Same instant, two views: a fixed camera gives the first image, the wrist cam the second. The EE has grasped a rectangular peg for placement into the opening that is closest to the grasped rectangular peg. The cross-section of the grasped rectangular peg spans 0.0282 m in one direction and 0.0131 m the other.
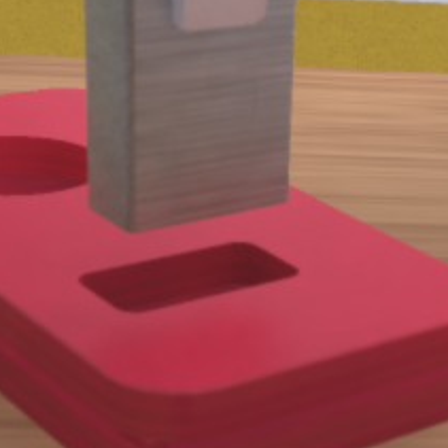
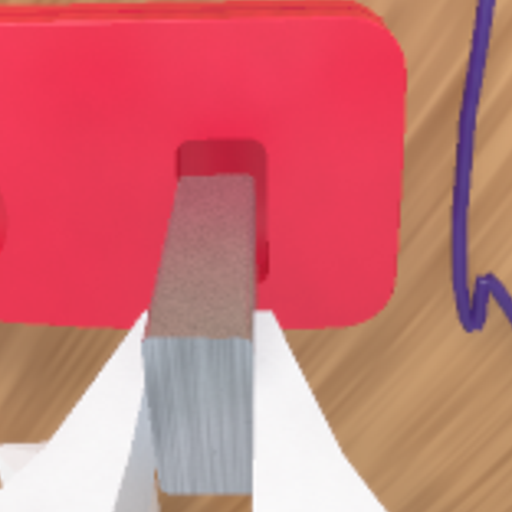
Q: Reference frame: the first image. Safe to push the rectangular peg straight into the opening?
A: Yes. It's lined up and straight, so slide it straight in.
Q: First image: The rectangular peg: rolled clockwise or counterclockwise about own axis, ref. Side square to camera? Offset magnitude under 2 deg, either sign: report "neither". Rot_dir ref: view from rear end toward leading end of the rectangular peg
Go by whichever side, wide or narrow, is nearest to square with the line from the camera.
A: counterclockwise
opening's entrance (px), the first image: [190, 275]
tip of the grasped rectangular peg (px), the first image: [190, 204]
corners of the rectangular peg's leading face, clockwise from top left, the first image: [85, 206], [243, 177], [291, 202], [130, 234]
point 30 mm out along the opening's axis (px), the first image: [192, 84]
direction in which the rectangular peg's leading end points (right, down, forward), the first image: [-0.07, 0.90, 0.43]
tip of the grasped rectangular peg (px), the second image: [219, 246]
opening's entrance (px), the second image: [223, 216]
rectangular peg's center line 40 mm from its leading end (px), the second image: [205, 392]
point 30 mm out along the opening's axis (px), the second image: [214, 303]
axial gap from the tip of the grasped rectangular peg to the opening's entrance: 11.5 mm
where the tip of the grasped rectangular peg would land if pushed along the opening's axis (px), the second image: [222, 216]
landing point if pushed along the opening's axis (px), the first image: [189, 274]
